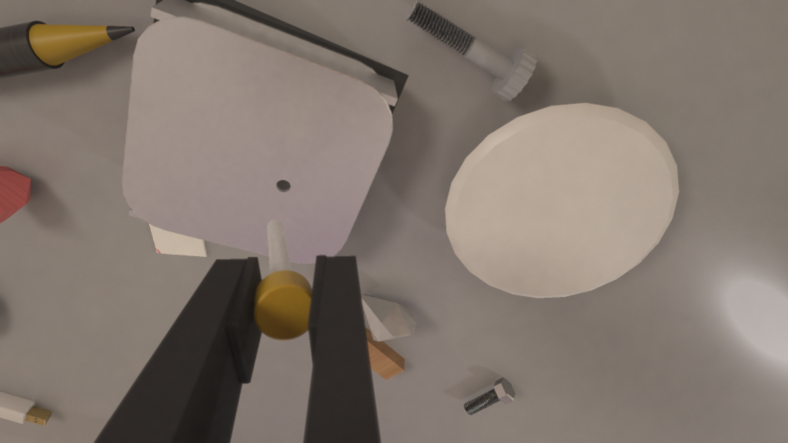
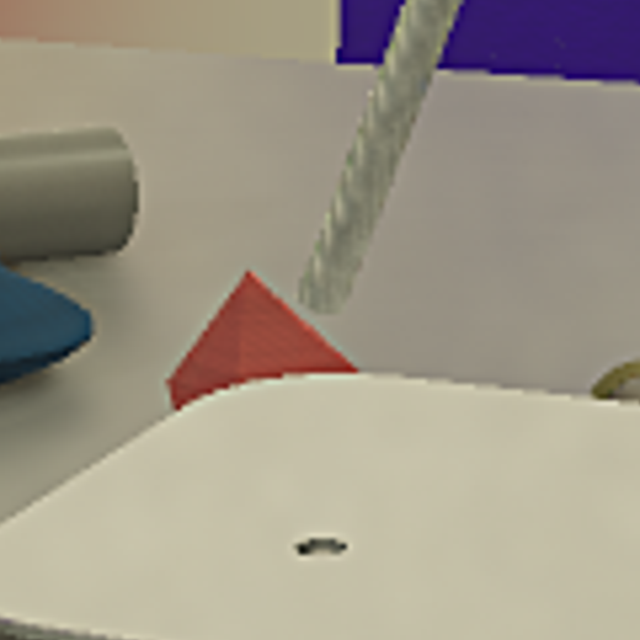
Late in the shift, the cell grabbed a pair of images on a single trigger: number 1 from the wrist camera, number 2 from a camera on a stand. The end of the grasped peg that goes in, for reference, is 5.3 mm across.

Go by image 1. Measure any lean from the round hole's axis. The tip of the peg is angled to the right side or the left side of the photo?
It is angled to the left side.
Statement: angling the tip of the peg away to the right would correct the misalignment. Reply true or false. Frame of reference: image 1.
true
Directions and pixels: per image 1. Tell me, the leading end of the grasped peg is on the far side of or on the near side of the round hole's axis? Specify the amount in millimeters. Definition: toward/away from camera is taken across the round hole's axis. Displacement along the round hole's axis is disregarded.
near side, 1.3 mm
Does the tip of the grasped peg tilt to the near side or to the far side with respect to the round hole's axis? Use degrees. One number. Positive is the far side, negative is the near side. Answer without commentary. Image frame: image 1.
+23
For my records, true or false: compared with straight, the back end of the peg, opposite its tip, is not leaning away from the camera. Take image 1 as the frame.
True
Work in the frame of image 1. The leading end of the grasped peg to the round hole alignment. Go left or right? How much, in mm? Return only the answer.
left, 0.4 mm
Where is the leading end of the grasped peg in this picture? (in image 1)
(275, 227)
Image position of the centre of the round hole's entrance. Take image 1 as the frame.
(283, 186)
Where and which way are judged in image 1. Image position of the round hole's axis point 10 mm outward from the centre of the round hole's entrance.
(280, 199)
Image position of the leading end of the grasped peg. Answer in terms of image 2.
(320, 301)
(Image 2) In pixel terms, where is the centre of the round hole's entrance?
(320, 547)
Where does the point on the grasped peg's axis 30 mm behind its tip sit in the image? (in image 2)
(408, 66)
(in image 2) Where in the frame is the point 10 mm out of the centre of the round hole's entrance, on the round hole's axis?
(317, 463)
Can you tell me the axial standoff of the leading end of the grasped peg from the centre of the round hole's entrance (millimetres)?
29.0 mm
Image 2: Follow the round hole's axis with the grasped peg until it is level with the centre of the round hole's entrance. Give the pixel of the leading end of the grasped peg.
(329, 550)
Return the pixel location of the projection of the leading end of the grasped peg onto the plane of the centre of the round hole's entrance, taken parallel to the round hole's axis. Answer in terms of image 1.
(284, 183)
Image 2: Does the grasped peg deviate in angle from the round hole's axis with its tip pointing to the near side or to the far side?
far side
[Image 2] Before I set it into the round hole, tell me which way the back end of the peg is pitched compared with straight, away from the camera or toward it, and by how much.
Toward the camera by 14°
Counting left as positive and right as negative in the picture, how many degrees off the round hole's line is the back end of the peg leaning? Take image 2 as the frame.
-19°
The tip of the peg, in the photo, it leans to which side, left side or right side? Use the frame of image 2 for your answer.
left
